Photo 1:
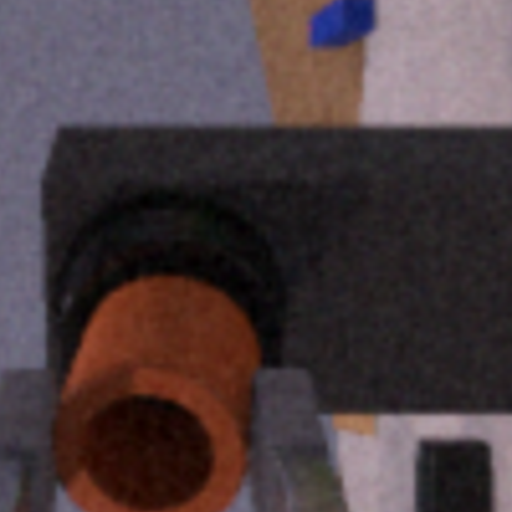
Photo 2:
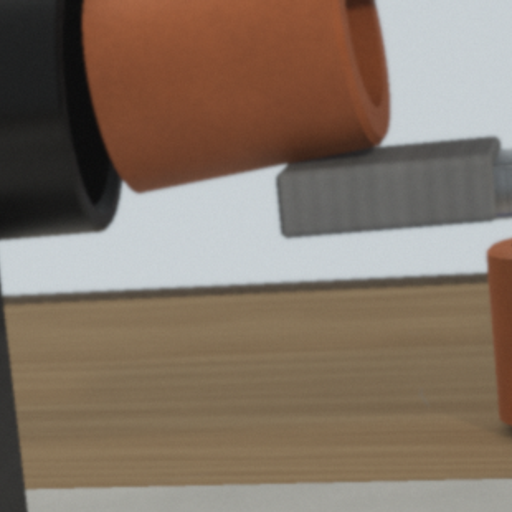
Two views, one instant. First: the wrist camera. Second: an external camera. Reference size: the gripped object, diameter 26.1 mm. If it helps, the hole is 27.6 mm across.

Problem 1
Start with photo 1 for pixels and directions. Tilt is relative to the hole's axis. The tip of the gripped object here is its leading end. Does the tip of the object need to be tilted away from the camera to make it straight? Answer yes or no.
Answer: yes

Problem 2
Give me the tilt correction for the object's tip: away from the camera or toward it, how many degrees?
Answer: Away from the camera, 3°

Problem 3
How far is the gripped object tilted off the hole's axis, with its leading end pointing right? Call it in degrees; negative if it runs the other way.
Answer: 7

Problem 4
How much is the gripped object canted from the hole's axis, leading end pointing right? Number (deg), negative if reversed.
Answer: 7
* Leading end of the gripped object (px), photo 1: (170, 357)
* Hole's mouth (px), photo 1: (170, 346)
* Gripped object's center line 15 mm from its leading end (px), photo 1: (159, 403)
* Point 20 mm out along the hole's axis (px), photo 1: (172, 401)
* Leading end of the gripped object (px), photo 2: (120, 85)
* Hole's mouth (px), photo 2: (93, 87)
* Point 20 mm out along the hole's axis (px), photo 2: (261, 70)
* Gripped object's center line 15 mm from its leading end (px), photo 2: (243, 58)
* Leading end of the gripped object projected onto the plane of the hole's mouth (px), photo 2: (92, 88)
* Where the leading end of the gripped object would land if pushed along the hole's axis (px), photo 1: (170, 348)

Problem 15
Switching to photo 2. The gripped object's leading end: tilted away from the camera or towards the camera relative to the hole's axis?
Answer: Away
